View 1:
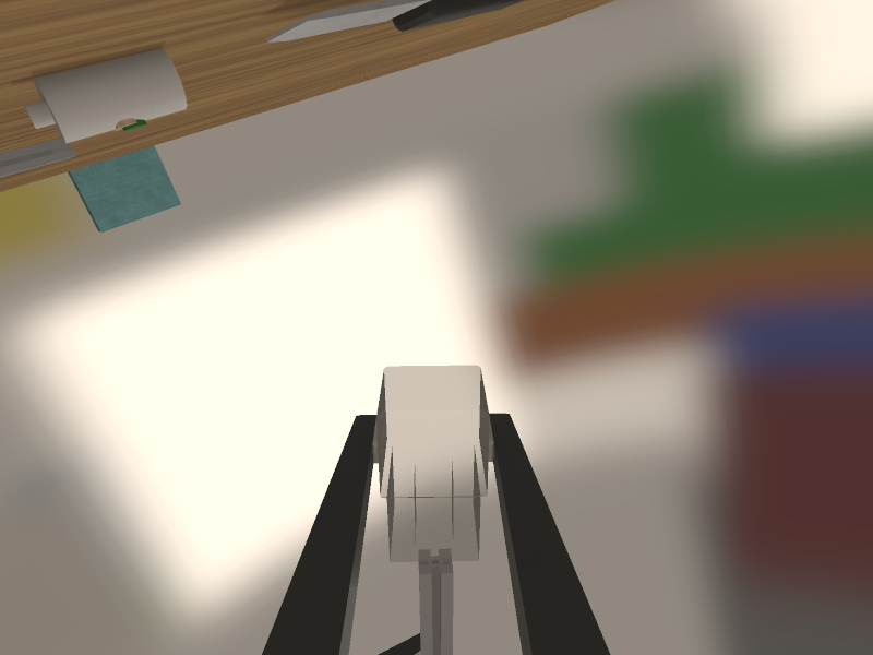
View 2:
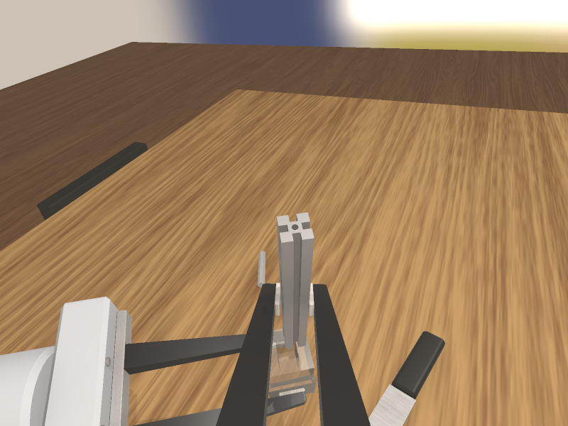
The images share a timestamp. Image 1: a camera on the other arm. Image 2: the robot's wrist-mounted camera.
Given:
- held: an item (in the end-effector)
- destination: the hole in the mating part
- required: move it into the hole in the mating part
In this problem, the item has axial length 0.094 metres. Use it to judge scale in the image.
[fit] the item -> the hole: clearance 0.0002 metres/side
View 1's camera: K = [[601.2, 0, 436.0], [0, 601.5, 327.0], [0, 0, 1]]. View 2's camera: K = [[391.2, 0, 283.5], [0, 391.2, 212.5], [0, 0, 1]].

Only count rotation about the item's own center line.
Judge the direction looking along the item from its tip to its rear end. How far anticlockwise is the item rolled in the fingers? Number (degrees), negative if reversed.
-10.4

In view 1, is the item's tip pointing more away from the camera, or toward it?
toward
